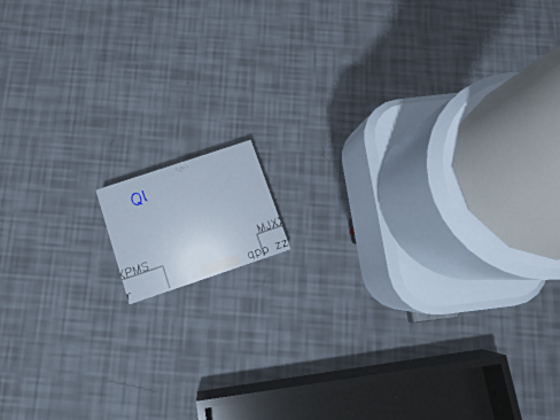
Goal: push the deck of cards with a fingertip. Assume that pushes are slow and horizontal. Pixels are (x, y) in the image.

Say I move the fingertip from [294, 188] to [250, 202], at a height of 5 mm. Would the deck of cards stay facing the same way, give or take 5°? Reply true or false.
true

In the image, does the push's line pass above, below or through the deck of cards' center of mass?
Through it

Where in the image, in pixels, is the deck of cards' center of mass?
[192, 221]
